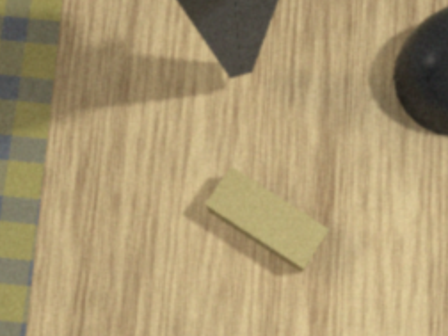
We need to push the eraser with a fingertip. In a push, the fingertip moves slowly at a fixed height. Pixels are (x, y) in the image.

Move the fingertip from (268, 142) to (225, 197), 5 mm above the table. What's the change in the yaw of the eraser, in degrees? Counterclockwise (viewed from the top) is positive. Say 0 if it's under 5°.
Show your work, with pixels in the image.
In the image, it goes mostly down.
The center of mass is at (267, 220).
The push's line passes left of the center of mass.
Pushing down, left of the center of mass, turns it counterclockwise.
Answer: 33
